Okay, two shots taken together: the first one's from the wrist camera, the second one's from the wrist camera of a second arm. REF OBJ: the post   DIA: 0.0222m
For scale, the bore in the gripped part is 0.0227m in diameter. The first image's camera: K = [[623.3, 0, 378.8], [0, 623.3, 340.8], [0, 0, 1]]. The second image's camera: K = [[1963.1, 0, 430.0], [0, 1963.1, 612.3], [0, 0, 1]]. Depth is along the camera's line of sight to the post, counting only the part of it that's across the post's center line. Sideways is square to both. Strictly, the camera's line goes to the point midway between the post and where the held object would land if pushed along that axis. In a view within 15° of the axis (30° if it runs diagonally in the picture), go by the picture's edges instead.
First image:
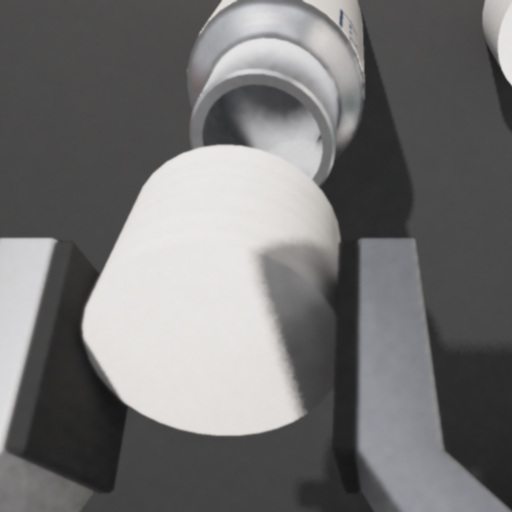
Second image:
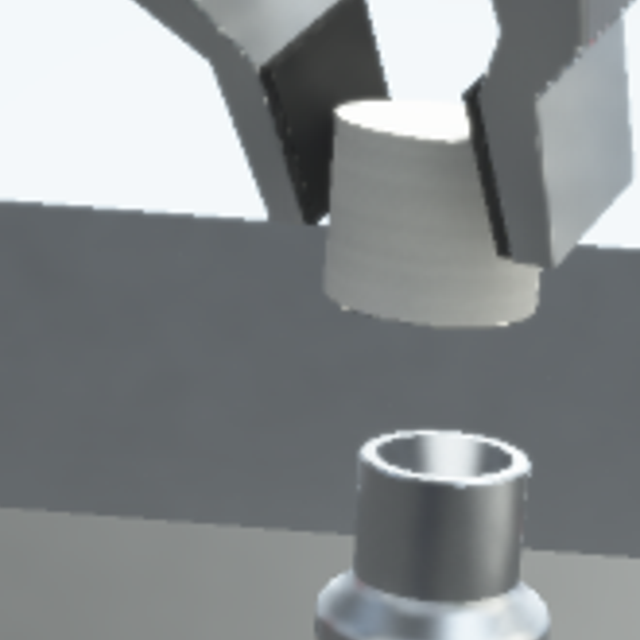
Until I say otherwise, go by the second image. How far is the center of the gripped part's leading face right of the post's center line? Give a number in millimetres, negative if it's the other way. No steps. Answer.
-3.4
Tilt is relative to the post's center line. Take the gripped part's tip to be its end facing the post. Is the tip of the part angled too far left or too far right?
Too far left
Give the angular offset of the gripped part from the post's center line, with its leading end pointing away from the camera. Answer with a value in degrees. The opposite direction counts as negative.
2
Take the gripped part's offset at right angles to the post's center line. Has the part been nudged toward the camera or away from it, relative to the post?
Toward it
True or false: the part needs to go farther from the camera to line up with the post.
True
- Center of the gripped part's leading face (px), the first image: (239, 241)
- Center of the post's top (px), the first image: (262, 145)
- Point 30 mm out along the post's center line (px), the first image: (233, 249)
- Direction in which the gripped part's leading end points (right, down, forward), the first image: [-0.07, -0.65, 0.76]
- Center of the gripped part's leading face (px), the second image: (429, 299)
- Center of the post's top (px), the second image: (444, 455)
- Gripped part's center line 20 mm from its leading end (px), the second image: (444, 137)
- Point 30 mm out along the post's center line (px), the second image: (461, 225)
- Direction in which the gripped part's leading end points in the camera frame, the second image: [-0.09, 0.91, 0.40]
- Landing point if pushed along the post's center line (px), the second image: (418, 460)
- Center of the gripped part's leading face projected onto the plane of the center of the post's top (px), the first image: (258, 171)
